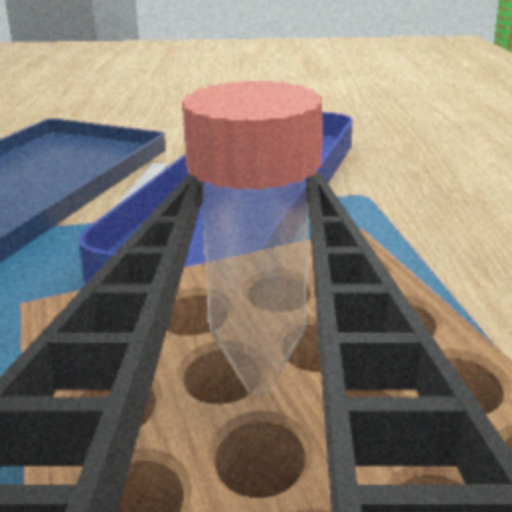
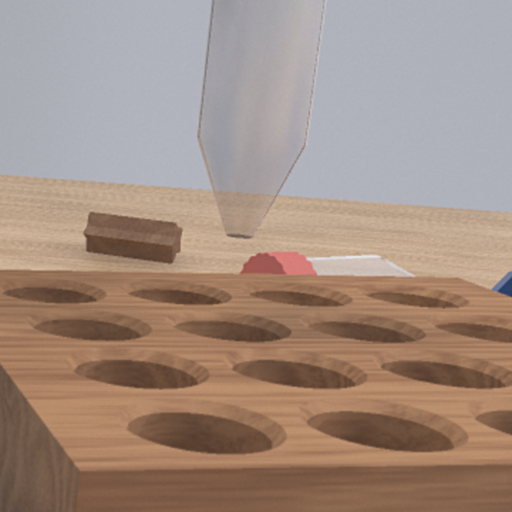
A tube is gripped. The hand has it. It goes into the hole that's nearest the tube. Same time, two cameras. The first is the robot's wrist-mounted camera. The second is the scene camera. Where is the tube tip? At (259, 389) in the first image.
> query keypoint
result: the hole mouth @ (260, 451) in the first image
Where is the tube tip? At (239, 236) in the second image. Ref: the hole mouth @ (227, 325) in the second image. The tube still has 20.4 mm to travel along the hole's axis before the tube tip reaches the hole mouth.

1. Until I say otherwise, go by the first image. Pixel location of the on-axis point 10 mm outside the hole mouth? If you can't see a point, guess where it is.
(259, 422)
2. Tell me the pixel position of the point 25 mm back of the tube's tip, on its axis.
(257, 305)
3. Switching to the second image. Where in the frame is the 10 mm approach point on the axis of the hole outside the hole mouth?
(233, 281)
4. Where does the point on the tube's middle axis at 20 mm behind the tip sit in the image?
(250, 144)
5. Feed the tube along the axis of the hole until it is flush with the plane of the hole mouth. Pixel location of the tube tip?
(228, 325)
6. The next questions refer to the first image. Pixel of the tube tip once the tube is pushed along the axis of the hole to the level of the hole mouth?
(260, 450)
